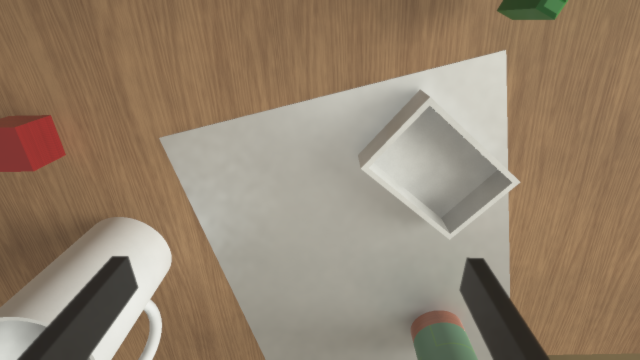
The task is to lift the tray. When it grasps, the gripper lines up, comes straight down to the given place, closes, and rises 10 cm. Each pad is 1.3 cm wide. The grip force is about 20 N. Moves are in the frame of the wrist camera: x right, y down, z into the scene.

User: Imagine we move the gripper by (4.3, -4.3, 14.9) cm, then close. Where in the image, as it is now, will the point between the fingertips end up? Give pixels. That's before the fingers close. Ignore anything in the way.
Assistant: (366, 161)

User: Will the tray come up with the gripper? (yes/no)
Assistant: yes
